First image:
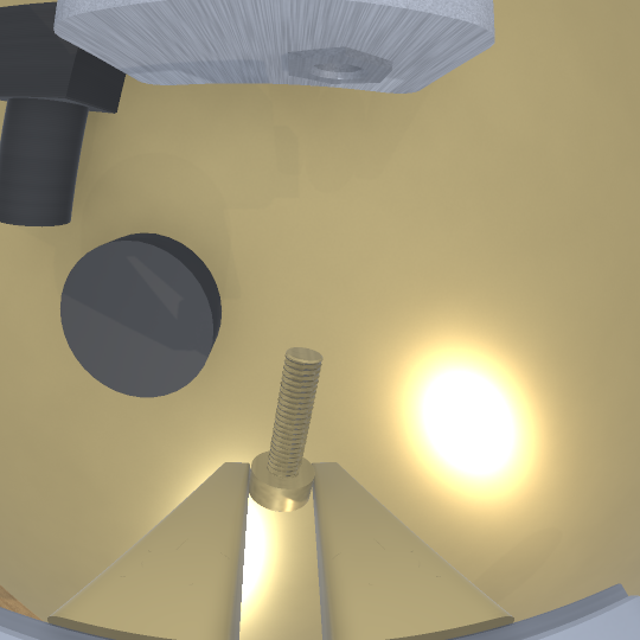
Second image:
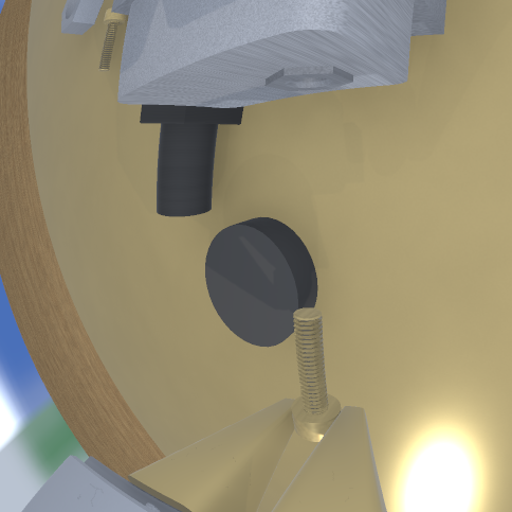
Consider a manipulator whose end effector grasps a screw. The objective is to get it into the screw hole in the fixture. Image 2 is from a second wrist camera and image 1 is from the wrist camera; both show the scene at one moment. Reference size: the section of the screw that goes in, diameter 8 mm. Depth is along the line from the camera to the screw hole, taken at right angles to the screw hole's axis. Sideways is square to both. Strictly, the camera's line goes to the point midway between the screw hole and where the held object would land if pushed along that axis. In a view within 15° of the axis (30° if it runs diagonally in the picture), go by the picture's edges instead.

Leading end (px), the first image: (304, 353)
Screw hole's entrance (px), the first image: (337, 71)
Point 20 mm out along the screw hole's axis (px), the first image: (332, 173)
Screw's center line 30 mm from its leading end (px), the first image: (283, 469)
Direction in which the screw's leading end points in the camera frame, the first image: [0.14, -0.95, -0.27]
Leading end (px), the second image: (307, 312)
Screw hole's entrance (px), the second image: (309, 83)
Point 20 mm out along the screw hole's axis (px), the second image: (307, 167)
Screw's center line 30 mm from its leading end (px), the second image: (316, 407)
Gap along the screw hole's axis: 0.0562 m
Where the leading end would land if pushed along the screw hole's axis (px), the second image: (295, 84)
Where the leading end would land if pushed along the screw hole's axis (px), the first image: (321, 68)

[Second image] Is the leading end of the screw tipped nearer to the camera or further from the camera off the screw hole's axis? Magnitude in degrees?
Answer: Nearer, 0.1 degrees

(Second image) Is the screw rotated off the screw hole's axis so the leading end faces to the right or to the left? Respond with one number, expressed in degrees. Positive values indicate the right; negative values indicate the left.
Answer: 6.7
